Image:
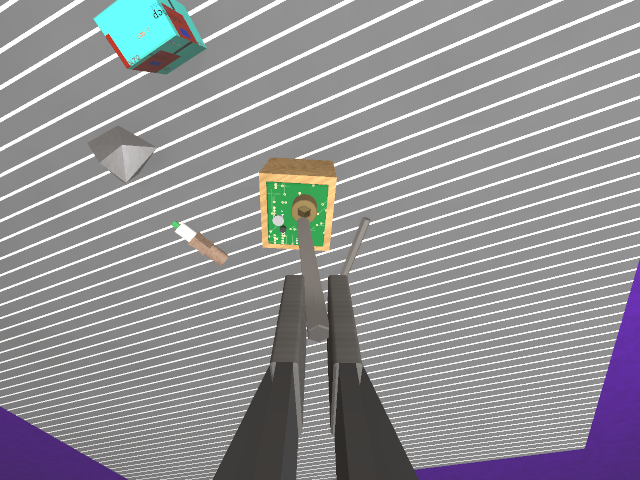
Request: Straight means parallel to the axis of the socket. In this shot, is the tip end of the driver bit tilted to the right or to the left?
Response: It's tilted to the left.

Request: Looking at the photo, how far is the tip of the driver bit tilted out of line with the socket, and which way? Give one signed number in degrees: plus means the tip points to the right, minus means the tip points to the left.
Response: -6°

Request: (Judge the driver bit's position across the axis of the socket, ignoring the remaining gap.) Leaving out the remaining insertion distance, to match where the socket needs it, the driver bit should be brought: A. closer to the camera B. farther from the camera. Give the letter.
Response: A

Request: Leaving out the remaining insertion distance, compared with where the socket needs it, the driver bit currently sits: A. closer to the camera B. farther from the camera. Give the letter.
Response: B
